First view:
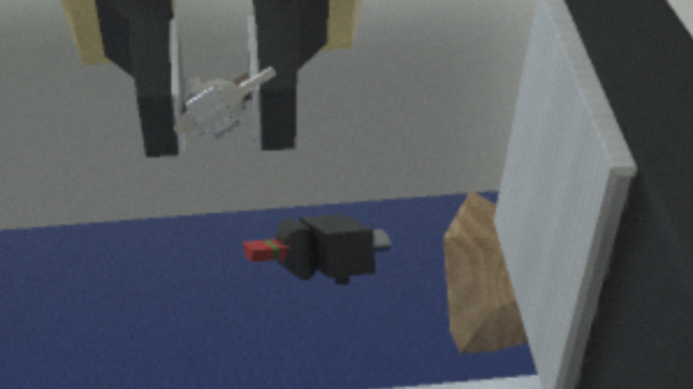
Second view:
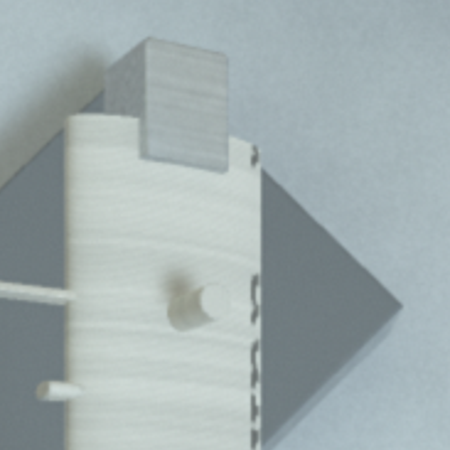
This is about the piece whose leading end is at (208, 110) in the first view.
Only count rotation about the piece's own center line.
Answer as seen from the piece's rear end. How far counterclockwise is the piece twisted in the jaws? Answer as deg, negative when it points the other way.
-28

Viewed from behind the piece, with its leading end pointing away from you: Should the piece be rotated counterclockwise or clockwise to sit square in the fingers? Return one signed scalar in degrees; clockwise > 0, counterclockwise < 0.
-28
